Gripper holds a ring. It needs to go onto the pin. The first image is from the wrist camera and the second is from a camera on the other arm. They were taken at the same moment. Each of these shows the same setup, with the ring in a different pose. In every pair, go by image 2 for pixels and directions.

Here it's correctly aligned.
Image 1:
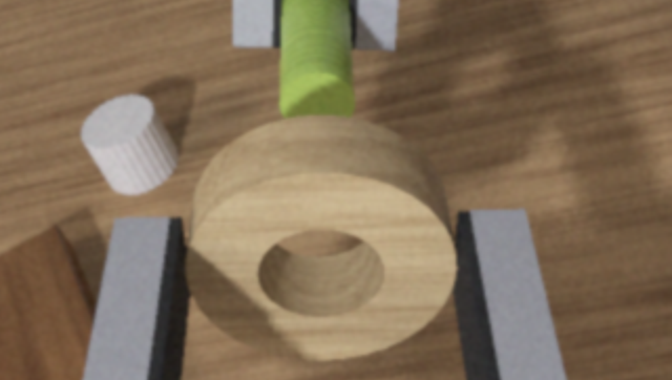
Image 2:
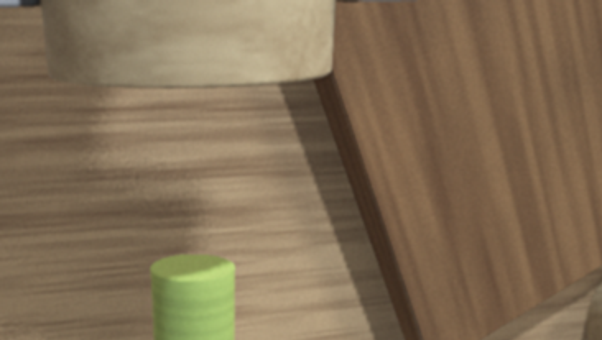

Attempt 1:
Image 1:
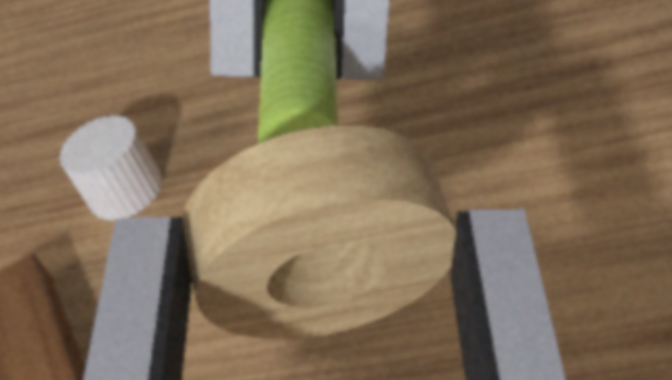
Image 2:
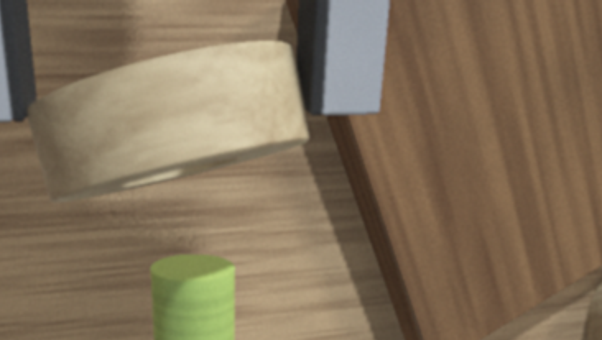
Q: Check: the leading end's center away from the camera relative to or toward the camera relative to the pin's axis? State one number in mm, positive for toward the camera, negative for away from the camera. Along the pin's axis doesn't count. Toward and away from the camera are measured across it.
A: -1
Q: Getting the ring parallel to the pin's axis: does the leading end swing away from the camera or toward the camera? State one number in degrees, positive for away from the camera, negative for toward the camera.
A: 14.4
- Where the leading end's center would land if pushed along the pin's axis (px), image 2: [181, 265]

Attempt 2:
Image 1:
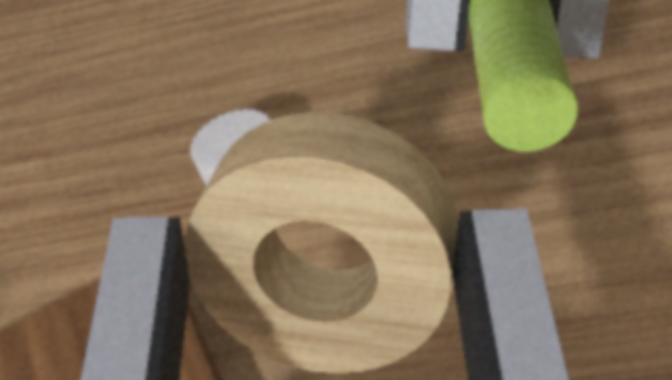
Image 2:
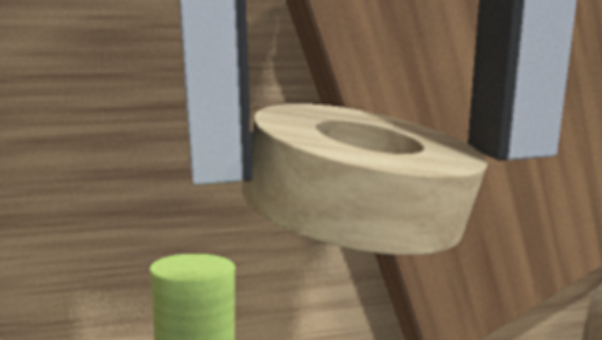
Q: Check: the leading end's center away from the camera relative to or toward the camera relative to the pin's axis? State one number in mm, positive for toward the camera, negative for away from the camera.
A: -19
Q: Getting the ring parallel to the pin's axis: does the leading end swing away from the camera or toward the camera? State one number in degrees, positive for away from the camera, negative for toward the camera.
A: -4.5
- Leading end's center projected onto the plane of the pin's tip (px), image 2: [348, 230]

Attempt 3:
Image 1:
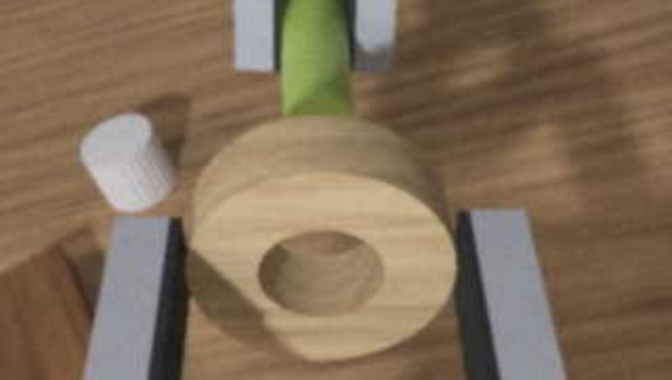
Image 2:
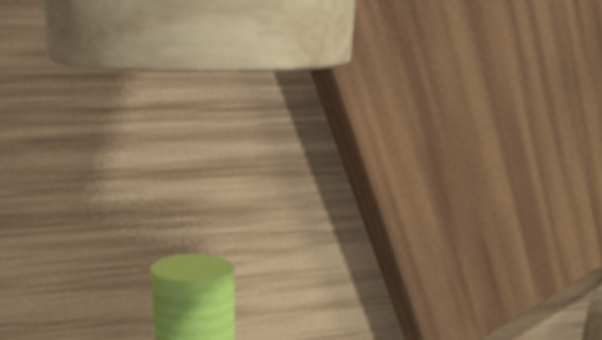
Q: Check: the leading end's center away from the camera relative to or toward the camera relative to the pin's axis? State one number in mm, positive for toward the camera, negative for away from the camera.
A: 6
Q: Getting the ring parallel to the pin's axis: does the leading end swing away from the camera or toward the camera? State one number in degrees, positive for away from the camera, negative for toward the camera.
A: 0.4
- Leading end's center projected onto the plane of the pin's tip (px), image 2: [201, 280]
